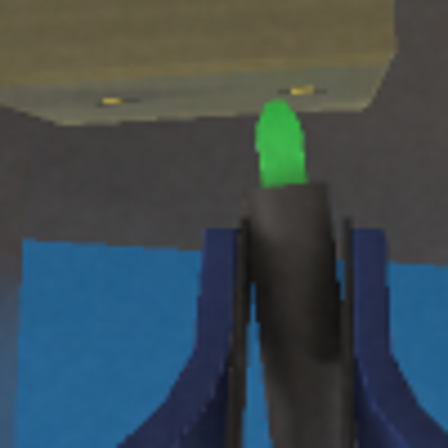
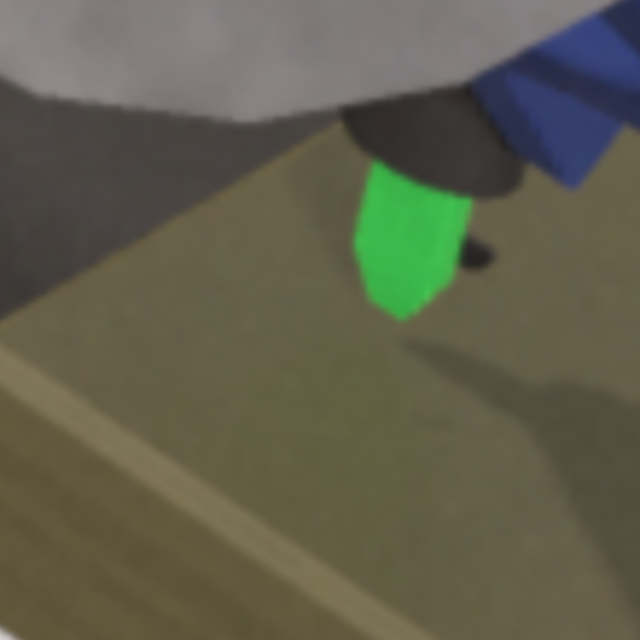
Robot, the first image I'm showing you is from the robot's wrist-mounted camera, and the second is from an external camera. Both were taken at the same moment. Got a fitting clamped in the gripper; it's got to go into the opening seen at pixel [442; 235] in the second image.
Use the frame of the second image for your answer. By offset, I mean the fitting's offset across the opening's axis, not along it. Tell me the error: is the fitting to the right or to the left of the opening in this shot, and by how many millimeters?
To the left, 1.2 millimeters
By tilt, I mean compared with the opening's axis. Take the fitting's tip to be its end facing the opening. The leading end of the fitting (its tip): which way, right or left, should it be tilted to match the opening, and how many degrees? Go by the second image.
Left, 4°
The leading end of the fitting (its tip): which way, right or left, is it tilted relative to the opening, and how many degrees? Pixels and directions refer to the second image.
Right, 4°
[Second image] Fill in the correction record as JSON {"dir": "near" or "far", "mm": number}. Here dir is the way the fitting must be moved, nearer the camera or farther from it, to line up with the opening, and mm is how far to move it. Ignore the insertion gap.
{"dir": "far", "mm": 9.2}
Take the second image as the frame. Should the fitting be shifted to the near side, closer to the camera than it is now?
No
